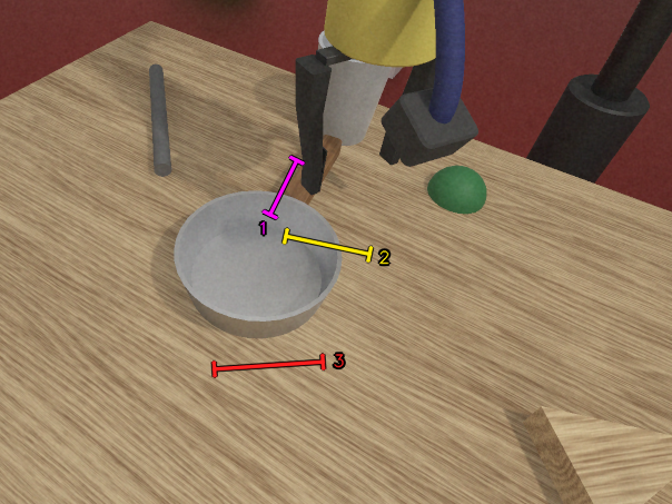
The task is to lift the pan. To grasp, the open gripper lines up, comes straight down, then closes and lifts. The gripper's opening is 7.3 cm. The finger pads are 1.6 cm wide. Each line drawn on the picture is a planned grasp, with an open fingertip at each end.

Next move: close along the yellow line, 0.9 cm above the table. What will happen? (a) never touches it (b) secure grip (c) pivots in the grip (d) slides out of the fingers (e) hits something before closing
c
